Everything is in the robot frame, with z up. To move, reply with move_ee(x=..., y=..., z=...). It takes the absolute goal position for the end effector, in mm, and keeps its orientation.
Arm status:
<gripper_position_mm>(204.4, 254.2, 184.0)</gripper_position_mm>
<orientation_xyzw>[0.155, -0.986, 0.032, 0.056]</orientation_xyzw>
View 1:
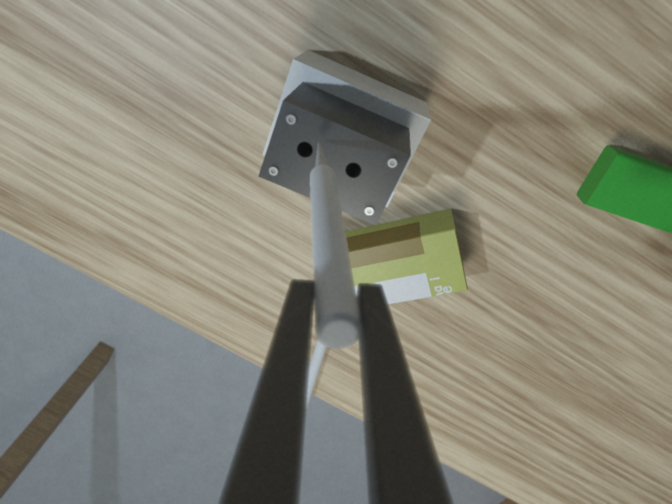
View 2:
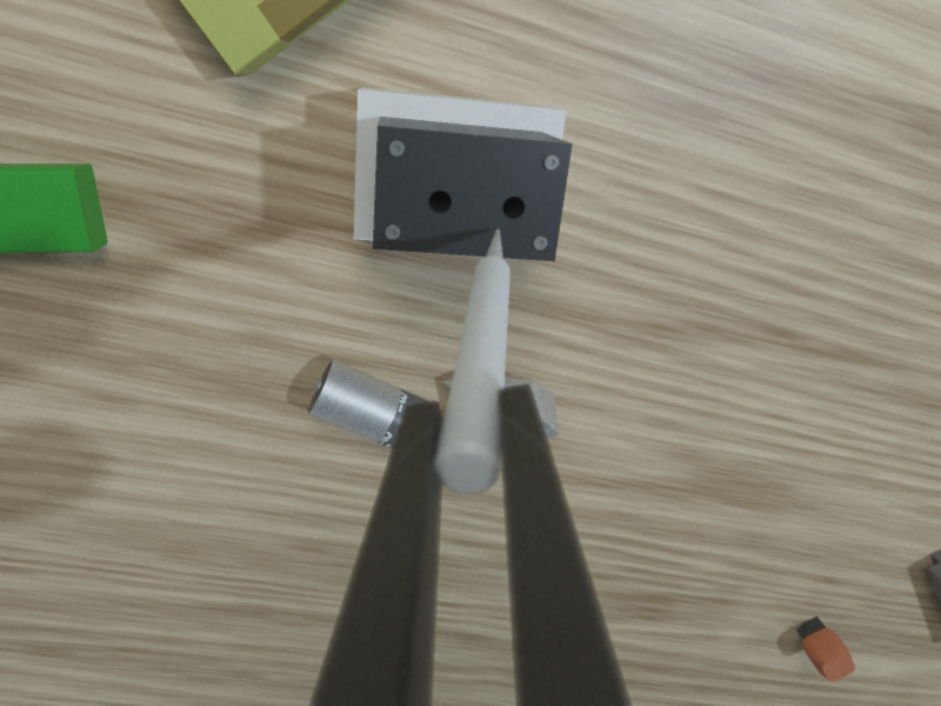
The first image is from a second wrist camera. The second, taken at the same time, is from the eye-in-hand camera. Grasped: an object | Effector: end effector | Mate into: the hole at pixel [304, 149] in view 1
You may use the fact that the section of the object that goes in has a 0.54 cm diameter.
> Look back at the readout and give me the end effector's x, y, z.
(204.4, 254.2, 184.0)
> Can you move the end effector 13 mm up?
move_ee(x=204.4, y=254.2, z=197.0)
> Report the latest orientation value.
[0.155, -0.986, 0.032, 0.056]
